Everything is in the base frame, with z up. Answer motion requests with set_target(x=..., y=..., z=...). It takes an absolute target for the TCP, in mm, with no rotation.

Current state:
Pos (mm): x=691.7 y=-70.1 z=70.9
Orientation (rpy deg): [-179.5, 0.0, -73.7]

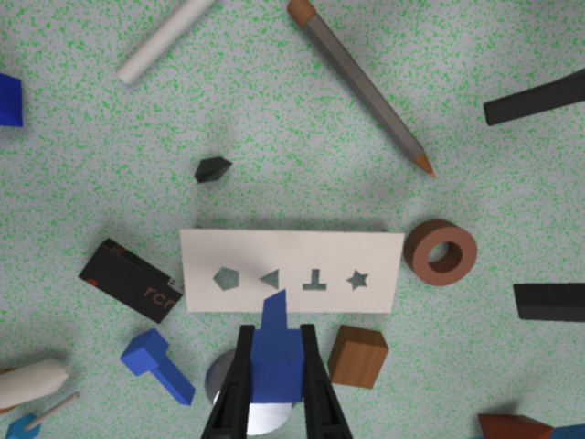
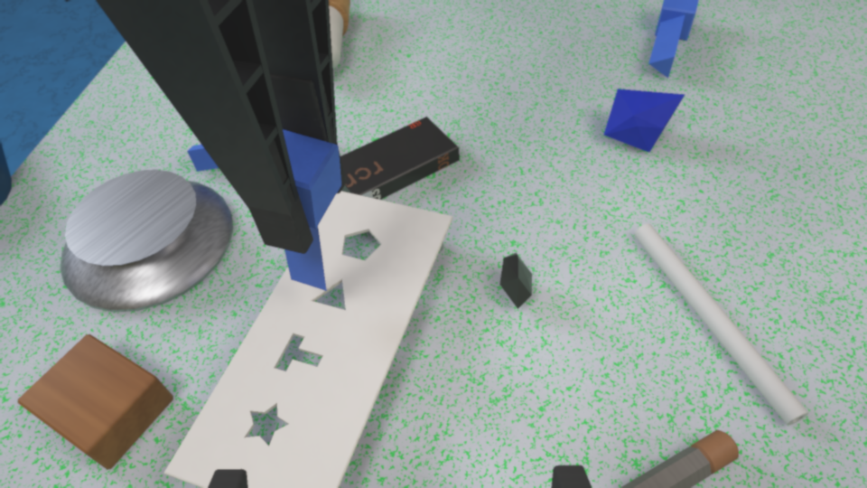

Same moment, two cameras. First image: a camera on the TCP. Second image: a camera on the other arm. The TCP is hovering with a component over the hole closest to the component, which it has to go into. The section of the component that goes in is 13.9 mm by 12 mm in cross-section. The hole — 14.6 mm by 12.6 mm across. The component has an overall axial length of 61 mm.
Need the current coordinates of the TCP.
x=691.7 y=-70.1 z=70.9
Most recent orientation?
[-179.5, 0.0, -73.7]
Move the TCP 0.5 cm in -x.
set_target(x=686.7, y=-70.1, z=70.9)
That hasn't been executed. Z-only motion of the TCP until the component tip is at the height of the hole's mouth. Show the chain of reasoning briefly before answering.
Now at x=691.7 y=-70.1 z=70.9
Move by x=0.0 y=0.0 z=-17.8
x: 691.7 + 0.0 = 691.7
y: -70.1 + 0.0 = -70.1
z: 70.9 - 17.8 = 53.1
Answer: set_target(x=691.7, y=-70.1, z=53.1)
